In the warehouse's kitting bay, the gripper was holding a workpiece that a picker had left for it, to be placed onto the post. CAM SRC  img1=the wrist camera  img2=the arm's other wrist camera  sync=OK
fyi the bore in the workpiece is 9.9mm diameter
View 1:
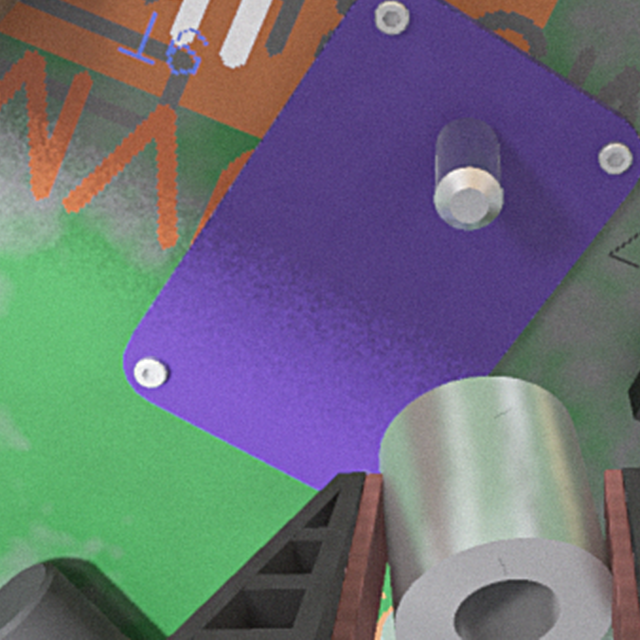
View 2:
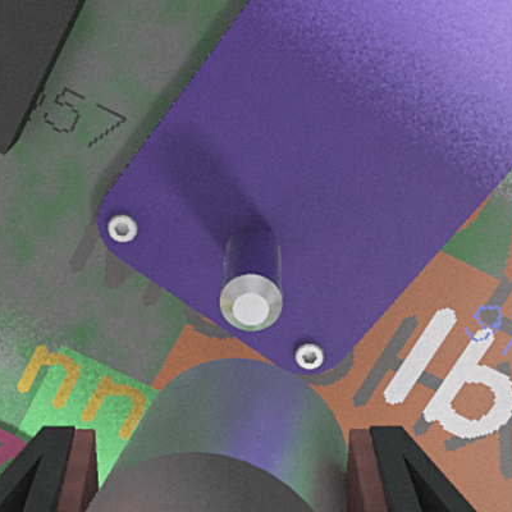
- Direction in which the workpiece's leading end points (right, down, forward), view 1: [-0.15, -0.51, 0.85]
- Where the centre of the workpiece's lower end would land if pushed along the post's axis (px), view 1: (471, 252)
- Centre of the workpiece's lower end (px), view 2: (241, 460)
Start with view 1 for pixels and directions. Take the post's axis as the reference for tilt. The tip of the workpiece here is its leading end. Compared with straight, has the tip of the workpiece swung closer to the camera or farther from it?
closer
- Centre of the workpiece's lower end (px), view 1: (477, 448)
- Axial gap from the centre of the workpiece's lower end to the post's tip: 44.1 mm
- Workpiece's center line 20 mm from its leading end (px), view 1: (506, 611)
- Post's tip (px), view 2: (250, 309)
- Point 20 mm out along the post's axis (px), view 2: (247, 385)
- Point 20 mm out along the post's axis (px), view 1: (470, 277)
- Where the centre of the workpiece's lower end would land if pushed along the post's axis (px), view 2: (250, 265)
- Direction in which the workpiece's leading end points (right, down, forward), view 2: [0.16, -0.10, 0.98]
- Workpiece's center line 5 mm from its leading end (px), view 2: (234, 485)
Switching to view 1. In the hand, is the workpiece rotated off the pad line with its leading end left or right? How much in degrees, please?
Left, 9°
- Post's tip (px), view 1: (469, 205)
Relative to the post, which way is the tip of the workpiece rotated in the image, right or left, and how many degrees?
Left, 6 degrees
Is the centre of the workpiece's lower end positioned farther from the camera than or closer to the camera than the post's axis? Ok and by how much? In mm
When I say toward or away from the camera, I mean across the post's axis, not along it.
Farther, 6.9 mm
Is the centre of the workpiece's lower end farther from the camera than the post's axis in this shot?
Yes
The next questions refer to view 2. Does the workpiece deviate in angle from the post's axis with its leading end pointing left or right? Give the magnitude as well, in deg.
Right, 6°
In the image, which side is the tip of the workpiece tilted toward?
Right
